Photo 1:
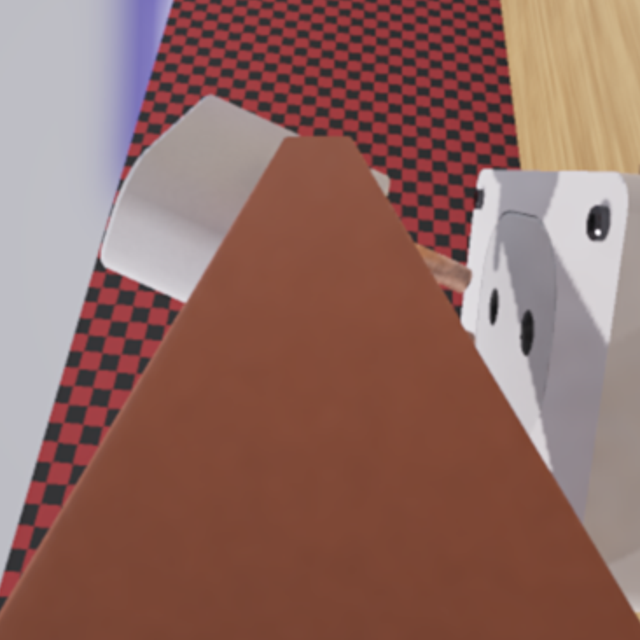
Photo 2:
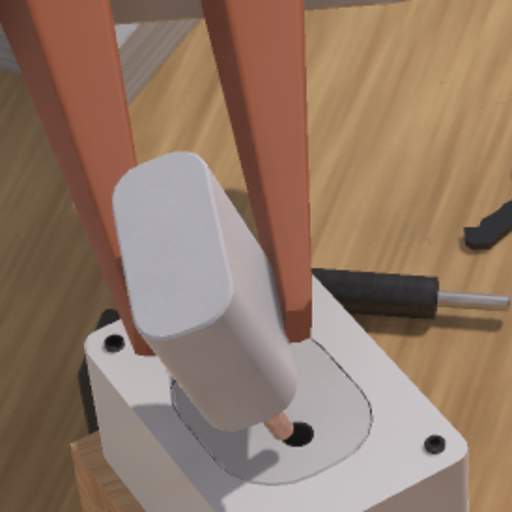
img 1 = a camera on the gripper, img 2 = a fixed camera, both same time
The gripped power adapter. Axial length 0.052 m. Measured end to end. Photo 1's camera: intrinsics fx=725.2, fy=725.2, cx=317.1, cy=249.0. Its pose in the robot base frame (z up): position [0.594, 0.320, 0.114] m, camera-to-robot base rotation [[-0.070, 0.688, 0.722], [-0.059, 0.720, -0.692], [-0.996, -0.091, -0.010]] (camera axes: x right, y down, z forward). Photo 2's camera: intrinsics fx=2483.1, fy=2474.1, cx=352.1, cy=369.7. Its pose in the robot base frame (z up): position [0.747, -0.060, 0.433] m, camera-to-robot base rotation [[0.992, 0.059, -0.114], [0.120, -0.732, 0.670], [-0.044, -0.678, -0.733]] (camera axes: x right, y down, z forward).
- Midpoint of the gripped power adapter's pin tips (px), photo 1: [469, 312]
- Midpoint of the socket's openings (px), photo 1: [508, 318]
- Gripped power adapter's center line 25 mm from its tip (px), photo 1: [322, 245]
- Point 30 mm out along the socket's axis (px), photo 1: [311, 300]
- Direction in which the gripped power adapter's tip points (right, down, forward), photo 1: [0.91, 0.41, 0.04]
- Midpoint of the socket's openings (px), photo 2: [270, 403]
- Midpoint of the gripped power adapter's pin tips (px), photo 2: [274, 390]
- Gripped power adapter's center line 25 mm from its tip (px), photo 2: [226, 322]
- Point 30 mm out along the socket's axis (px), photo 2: [259, 293]
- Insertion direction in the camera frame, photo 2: [0.04, 0.68, 0.73]
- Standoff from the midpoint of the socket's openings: 6 mm
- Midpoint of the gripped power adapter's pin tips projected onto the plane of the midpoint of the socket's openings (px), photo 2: [276, 410]
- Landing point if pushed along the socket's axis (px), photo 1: [505, 315]

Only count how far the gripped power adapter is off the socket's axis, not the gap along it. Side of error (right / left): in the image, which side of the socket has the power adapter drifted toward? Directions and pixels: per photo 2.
Right

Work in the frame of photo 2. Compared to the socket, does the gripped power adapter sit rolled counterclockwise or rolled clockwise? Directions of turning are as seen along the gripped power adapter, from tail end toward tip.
Clockwise

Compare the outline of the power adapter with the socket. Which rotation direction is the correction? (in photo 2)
Counterclockwise

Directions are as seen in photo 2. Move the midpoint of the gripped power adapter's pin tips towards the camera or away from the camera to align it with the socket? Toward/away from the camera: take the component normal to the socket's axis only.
Away

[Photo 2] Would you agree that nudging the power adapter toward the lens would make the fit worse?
Yes

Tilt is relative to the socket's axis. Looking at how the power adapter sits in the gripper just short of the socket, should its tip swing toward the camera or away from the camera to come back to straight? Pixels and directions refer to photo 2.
Its tip should swing 9° toward the camera.

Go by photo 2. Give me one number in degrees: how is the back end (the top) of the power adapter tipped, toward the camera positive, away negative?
+9°

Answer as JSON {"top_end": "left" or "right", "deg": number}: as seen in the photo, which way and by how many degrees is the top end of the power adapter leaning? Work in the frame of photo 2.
{"top_end": "left", "deg": 17}
